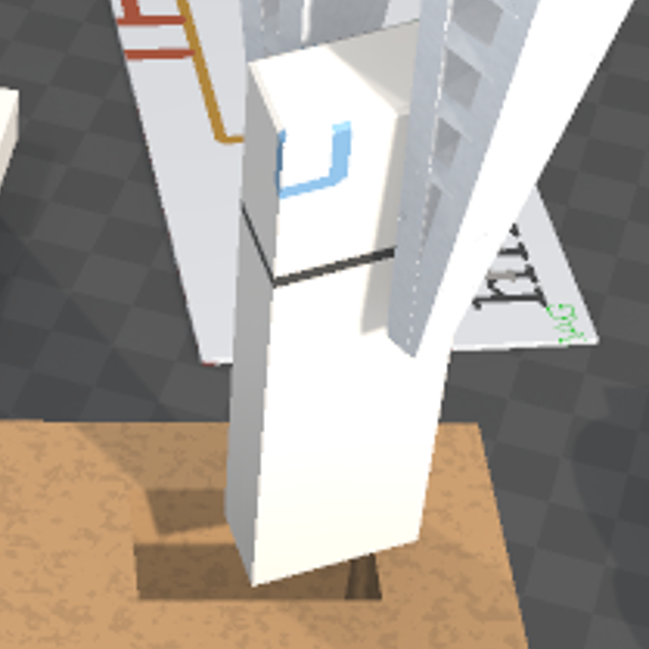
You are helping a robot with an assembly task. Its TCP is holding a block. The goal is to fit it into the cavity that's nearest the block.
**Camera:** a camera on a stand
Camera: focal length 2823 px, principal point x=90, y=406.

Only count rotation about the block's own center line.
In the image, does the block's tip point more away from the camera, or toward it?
Away
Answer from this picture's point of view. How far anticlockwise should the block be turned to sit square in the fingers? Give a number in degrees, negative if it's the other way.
24
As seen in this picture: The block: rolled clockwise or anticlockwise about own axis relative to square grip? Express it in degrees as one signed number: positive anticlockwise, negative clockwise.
-24
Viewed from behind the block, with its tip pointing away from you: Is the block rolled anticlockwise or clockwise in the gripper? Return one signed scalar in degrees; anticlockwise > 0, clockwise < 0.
-24
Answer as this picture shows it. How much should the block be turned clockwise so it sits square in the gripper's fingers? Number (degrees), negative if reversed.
-24
